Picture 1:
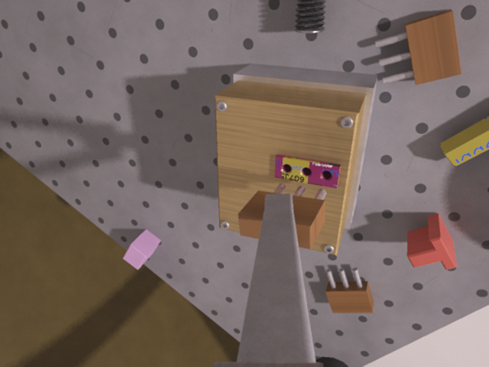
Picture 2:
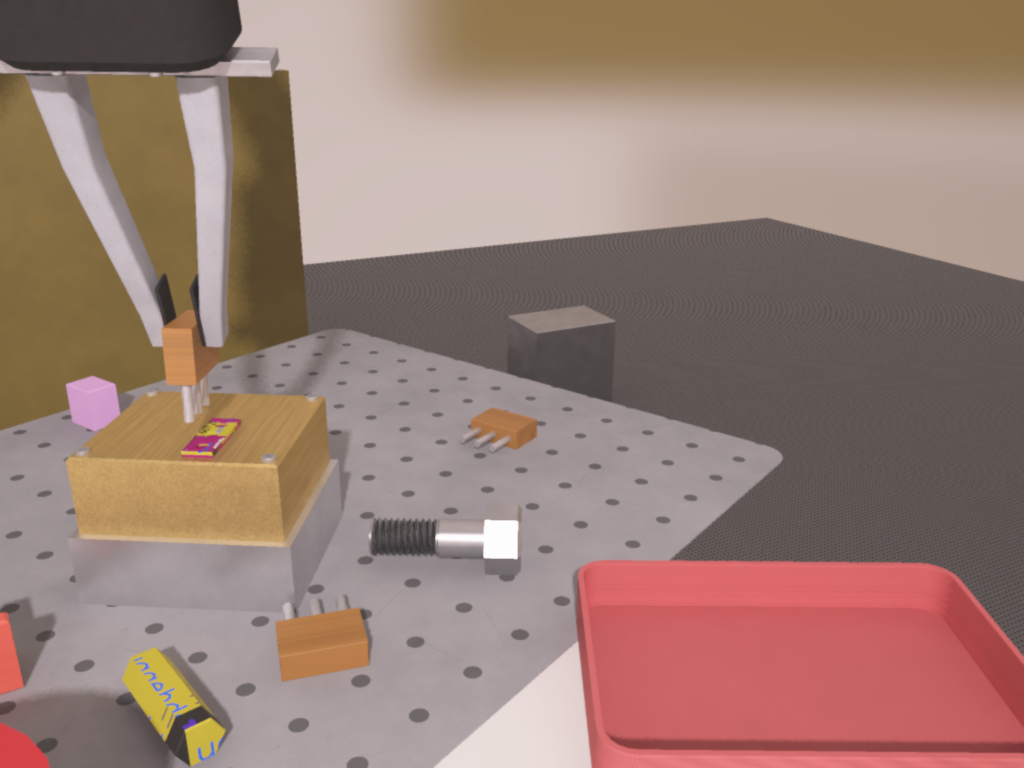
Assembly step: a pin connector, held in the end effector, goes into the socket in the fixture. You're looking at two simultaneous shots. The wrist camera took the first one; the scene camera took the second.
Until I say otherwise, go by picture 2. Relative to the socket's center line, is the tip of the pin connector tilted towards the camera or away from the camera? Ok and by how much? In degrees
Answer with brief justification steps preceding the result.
If it were straight, the pin connector would be seen about 68° from end-on
It's seen about 72° from end-on
Its tail end leans 72 - 68 = 4° away from the camera, so its tip points towards the camera
Final answer: towards, 4°
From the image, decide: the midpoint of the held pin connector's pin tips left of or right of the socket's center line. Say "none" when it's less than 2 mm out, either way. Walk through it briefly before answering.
Tip at x=197, y=412, socket at x=212, y=434
Gap along the axis ≈ 11.4 mm
Pushed straight in, it lands at x=200, y=434
Its miss has a component of 11.7 px left
Scale that way ≈ 2.23 px/mm
Offset = 11.7 / 2.23 = 5.2 mm
Final answer: left
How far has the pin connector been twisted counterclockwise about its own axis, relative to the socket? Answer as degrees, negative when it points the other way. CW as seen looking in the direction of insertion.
6
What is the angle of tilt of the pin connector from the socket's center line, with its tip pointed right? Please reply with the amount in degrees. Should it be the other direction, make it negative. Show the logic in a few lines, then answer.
Tip at x=197, y=412
30 mm back along its center line: x=191, y=350
If it were straight, that would be at x=189, y=351
The difference has a component of 2.2 px right
At about 2.31 px/mm, that's 2.2 / 2.31 = 1.0 mm
Its tail end leans asin(1.0 / 30) = 2° that way, so its tip points left
Final answer: -2
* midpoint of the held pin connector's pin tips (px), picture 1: x=301, y=189
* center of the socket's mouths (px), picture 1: x=305, y=172
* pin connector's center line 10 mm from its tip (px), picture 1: x=296, y=197
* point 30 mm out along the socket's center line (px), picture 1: x=292, y=196
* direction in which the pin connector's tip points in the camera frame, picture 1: [0.42, -0.44, 0.79]
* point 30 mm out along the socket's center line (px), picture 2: x=204, y=374
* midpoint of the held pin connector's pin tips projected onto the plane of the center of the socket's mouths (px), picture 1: x=306, y=180
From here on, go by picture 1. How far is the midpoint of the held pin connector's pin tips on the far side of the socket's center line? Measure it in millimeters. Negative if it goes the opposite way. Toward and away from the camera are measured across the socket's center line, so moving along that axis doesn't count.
4.9
